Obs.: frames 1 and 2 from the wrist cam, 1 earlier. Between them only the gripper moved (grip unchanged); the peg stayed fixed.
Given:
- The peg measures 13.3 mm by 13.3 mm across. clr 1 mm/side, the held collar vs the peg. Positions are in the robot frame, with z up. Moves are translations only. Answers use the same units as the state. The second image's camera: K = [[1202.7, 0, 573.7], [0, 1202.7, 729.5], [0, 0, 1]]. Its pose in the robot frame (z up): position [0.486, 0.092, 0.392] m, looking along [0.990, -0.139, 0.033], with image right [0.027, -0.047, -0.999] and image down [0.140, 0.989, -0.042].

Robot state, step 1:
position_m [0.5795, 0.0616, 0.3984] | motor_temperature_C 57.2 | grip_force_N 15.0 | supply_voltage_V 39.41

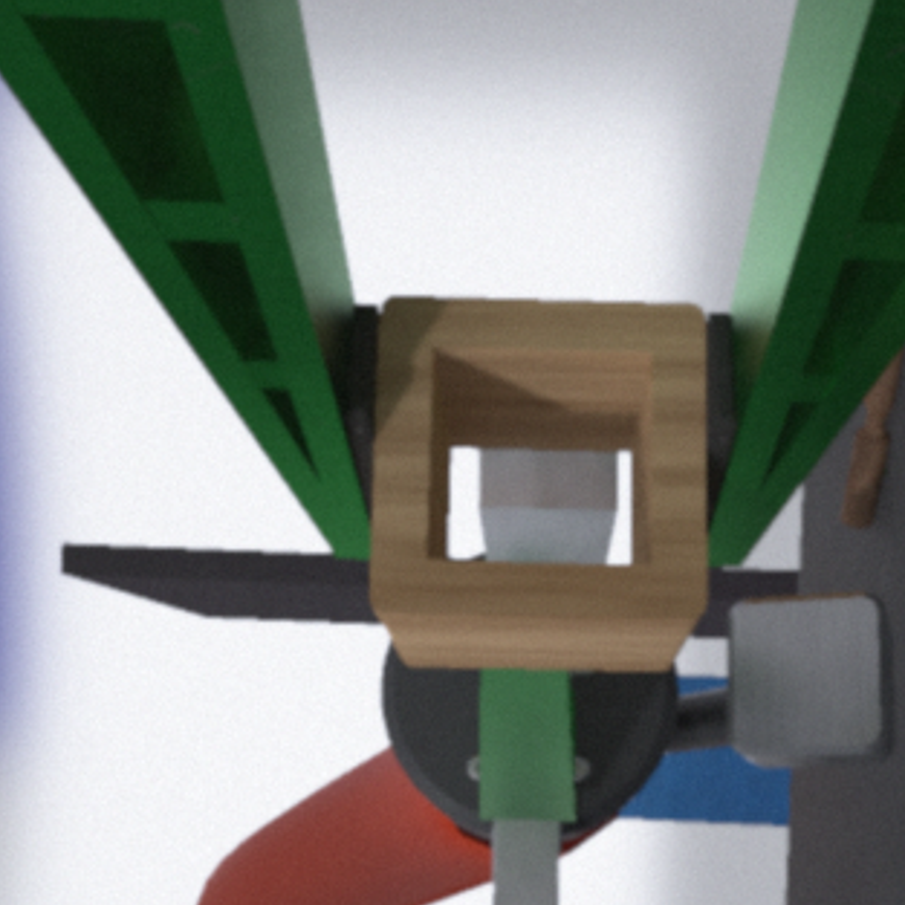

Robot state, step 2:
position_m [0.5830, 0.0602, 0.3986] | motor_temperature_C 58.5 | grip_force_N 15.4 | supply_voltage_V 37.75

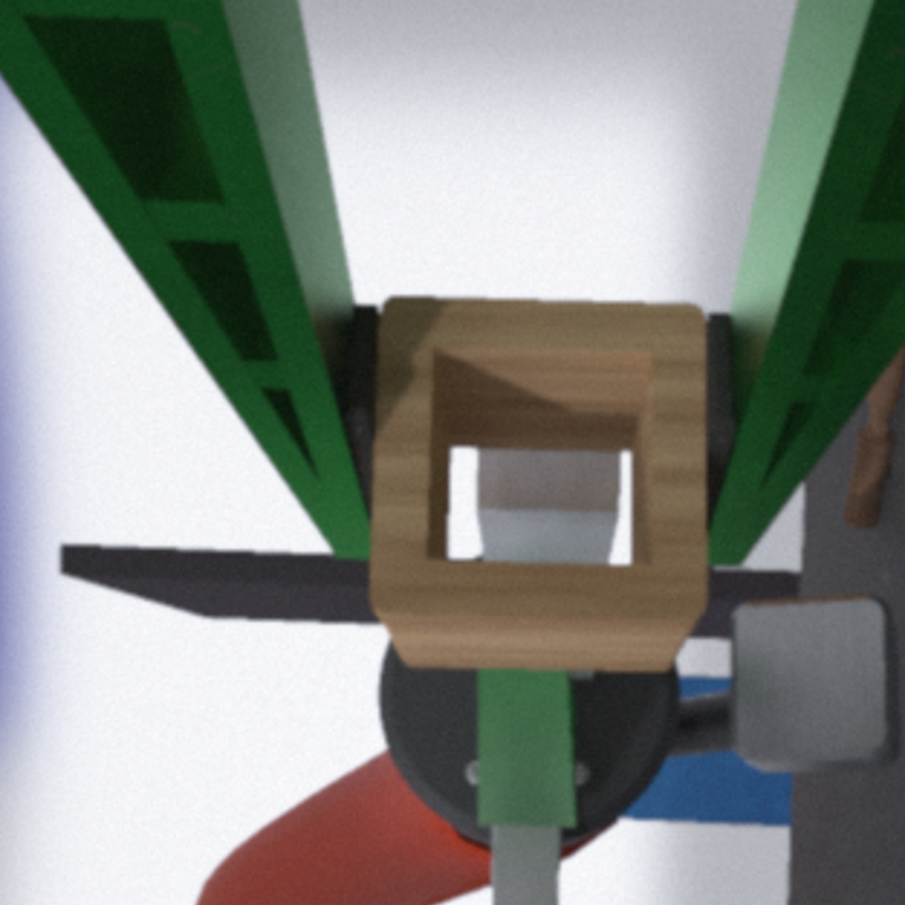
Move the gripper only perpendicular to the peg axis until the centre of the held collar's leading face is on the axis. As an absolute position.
[0.5830, 0.0486, 0.3983]
